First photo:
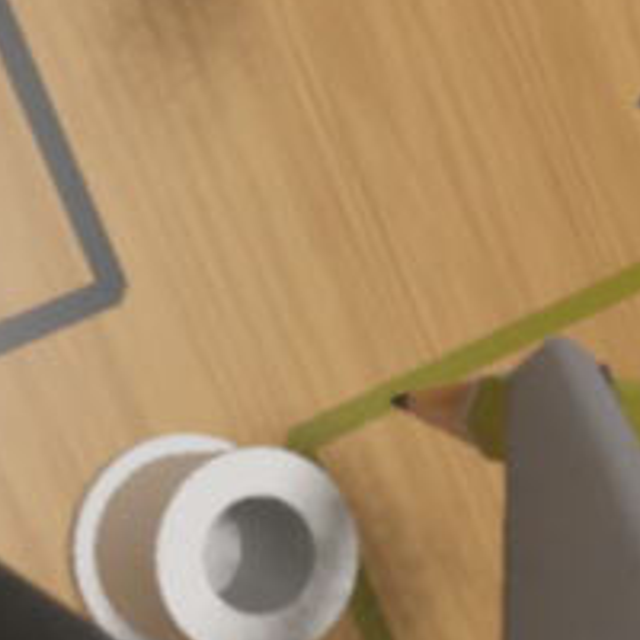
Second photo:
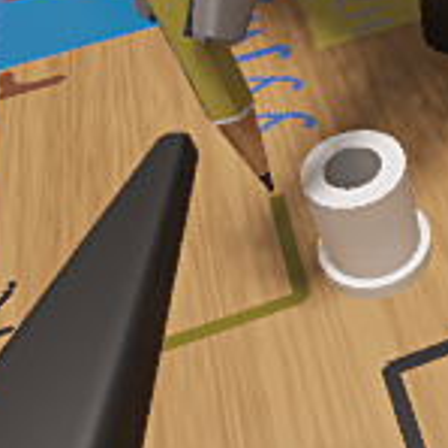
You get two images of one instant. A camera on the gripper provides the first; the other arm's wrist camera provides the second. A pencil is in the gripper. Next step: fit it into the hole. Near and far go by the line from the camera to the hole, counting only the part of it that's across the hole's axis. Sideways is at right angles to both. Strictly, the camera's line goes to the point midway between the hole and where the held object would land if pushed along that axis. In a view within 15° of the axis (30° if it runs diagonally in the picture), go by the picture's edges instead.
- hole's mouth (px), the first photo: (259, 554)
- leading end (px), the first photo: (393, 400)
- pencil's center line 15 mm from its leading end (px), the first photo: (474, 410)
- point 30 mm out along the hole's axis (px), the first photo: (372, 565)
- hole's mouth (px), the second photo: (352, 167)
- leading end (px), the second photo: (271, 190)
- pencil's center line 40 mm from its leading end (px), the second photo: (180, 7)
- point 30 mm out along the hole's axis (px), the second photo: (320, 56)
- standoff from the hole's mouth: 10.8 mm
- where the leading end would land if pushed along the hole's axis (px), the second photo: (286, 226)
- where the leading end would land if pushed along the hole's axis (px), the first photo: (352, 404)
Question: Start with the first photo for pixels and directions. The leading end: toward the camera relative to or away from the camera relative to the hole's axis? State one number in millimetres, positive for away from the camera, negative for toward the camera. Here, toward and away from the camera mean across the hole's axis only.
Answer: 10.8
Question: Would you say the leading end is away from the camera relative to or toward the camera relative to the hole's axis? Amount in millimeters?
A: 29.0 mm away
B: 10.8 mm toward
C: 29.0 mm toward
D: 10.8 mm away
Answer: D
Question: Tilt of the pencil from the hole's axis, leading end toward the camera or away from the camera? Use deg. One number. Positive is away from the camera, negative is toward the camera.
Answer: -7.7
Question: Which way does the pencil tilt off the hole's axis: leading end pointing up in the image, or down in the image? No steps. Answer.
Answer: up
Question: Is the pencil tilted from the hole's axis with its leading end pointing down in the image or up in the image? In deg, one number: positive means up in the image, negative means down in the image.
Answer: 6.0
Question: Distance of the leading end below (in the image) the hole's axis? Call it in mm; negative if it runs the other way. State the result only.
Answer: -16.0
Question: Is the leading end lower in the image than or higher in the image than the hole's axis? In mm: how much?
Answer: higher, 16.0 mm
